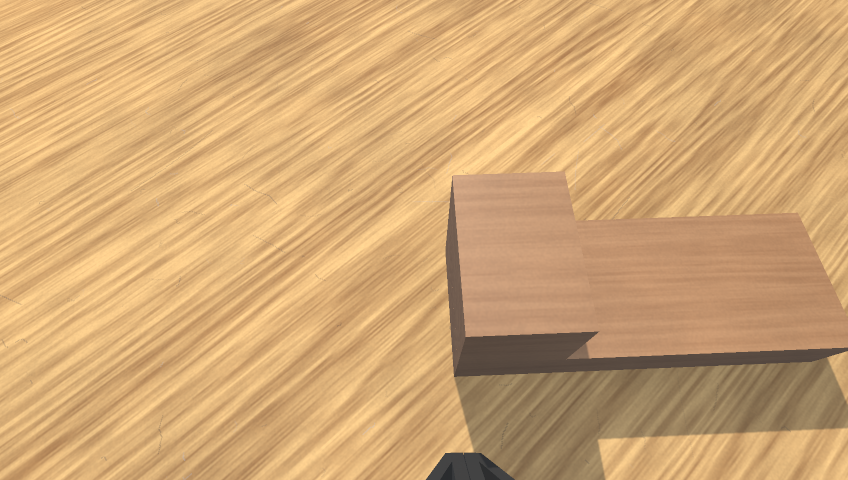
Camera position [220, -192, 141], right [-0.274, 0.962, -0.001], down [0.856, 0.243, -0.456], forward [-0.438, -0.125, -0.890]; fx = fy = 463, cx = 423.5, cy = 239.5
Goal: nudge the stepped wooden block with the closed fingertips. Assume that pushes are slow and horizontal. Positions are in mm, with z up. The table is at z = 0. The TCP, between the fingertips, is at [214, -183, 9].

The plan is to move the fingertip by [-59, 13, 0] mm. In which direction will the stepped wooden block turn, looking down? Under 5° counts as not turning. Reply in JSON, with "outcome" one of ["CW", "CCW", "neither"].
{"outcome": "CW"}

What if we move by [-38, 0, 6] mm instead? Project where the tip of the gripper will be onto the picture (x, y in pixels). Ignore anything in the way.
[496, 320]

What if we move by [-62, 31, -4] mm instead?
[605, 284]
